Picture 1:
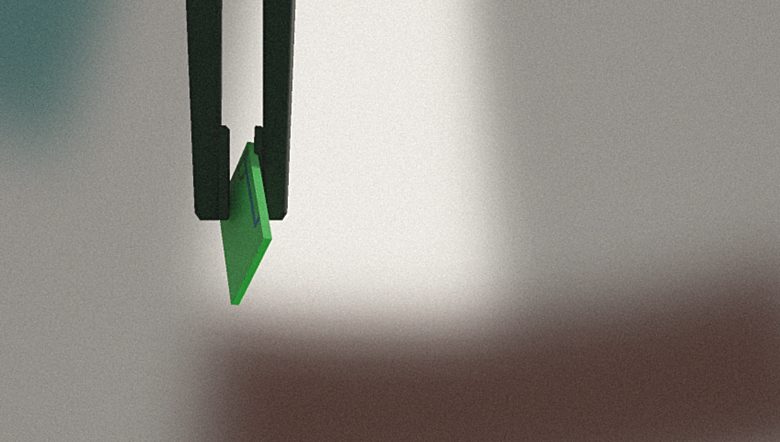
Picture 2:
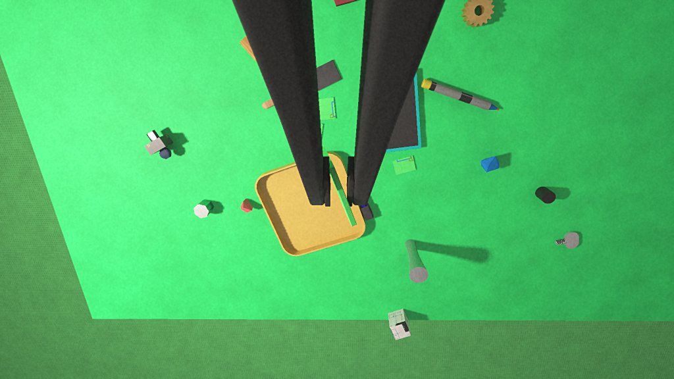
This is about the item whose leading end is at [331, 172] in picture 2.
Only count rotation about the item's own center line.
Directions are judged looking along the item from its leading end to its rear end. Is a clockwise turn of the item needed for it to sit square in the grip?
No

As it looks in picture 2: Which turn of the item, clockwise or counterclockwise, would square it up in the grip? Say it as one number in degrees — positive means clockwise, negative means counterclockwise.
20.3

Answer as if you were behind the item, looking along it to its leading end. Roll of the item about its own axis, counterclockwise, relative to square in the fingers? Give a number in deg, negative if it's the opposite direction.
20.3
